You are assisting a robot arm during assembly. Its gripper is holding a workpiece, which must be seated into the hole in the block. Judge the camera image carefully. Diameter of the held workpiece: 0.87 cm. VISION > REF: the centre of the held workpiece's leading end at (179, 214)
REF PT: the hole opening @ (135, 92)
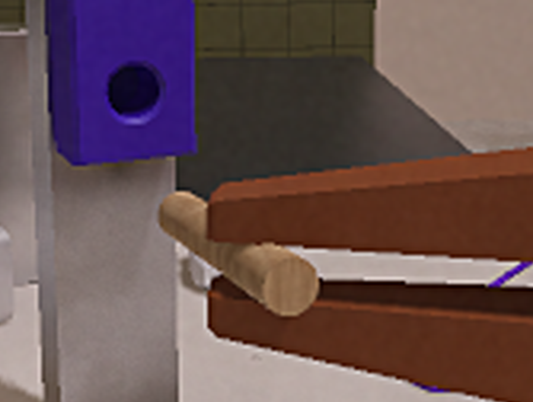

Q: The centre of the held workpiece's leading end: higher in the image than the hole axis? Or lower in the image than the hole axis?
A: lower
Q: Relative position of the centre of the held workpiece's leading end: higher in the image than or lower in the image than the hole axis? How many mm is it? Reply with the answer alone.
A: 22.7 mm lower
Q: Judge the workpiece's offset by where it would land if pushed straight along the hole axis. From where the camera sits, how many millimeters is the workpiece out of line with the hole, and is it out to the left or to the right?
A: 7.8 mm, to the right
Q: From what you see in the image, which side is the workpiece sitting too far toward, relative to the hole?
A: The right
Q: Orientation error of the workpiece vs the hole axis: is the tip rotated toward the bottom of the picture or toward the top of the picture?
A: down
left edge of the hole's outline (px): (109, 93)
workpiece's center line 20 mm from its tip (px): (222, 242)
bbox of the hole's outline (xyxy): [109, 65, 161, 119]
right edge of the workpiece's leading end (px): (201, 212)
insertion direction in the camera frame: [-0.29, -0.17, 0.94]
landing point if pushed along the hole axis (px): (174, 210)
